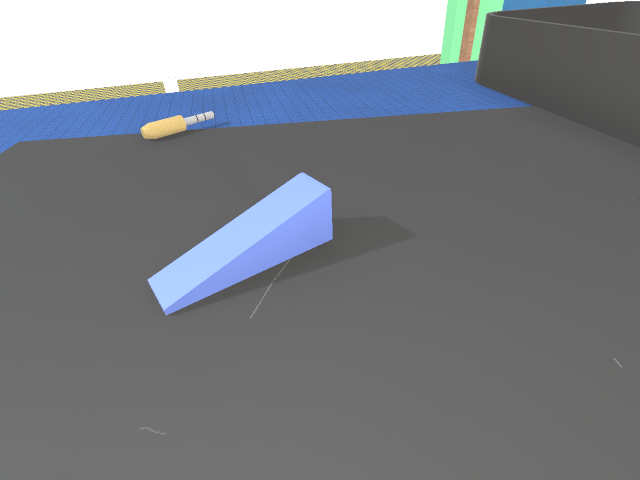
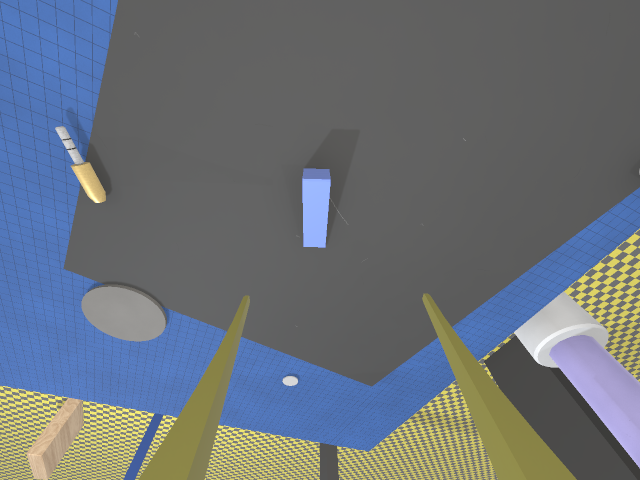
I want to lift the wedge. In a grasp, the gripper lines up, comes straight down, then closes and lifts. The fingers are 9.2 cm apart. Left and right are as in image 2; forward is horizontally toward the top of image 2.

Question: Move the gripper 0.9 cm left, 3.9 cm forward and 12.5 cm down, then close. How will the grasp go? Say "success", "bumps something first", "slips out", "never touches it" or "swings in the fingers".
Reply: never touches it

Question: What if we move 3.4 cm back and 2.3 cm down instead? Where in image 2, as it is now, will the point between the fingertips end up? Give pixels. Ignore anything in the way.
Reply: (332, 309)

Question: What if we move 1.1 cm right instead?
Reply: (357, 296)

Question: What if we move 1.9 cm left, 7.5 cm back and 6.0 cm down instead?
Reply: (307, 311)

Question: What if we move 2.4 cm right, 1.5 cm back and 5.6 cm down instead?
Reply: (363, 257)
